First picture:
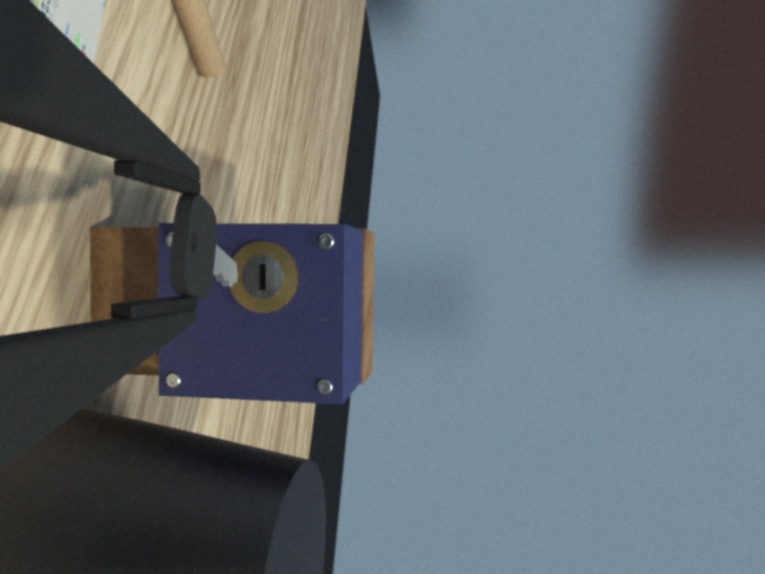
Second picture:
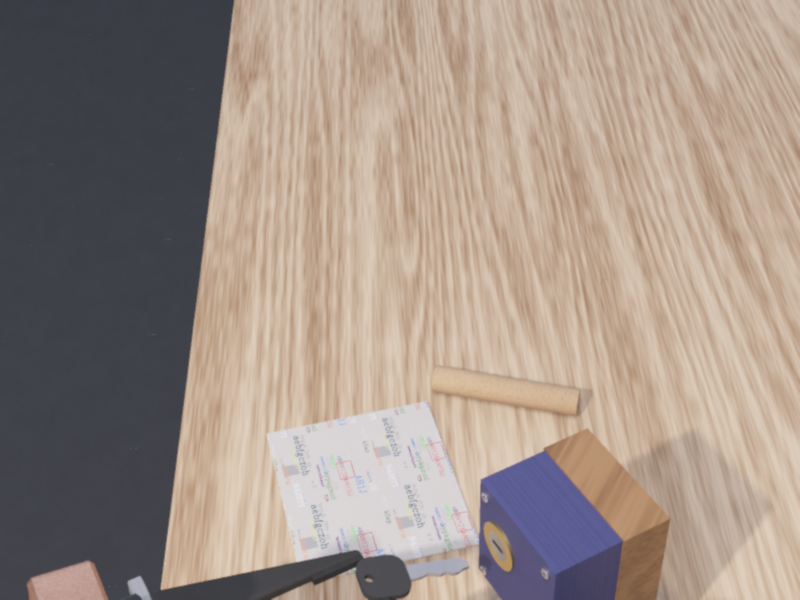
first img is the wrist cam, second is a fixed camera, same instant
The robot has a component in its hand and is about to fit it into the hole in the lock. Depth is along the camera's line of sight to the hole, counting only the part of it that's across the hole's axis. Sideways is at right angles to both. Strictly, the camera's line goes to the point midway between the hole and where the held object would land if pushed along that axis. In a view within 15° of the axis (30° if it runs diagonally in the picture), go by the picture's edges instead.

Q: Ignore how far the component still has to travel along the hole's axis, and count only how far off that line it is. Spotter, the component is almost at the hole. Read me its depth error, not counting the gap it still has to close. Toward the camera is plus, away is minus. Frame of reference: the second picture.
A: -2.5 mm

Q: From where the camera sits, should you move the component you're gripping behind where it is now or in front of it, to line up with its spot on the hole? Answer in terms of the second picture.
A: In front

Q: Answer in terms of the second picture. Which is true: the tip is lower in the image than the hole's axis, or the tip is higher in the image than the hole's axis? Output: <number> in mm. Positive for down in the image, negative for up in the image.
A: +1.7

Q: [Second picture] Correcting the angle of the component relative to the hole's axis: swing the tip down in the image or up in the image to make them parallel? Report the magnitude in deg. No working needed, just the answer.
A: up, 15.4°

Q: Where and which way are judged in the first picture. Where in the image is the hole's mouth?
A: (262, 277)

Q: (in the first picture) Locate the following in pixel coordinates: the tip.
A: (233, 278)

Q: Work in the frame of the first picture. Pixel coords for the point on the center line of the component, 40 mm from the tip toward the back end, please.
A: (192, 246)

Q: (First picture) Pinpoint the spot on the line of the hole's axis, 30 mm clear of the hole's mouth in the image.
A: (220, 279)

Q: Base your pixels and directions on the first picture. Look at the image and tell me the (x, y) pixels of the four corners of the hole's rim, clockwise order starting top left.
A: (258, 264), (265, 264), (265, 290), (258, 289)

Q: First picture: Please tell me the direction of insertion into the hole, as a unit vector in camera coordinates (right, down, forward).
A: [0.12, -0.04, 0.99]

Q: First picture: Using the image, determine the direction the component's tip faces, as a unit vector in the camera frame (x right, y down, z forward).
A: [-0.08, 0.15, 0.99]

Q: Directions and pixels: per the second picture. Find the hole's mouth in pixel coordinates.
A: (497, 546)

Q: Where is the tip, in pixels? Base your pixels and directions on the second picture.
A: (468, 565)

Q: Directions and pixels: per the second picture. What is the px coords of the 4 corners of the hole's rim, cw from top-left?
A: (492, 538), (502, 551), (502, 554), (492, 541)

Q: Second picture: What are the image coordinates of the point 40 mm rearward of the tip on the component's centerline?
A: (378, 578)

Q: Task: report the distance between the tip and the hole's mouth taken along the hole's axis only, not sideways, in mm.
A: 14.6 mm

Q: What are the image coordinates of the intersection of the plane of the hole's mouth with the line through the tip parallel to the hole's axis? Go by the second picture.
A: (497, 551)

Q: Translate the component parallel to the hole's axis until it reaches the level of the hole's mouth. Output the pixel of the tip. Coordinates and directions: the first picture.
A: (253, 277)

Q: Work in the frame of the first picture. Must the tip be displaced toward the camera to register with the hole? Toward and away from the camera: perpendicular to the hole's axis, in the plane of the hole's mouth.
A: yes

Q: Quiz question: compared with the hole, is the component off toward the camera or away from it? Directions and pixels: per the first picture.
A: Away from it
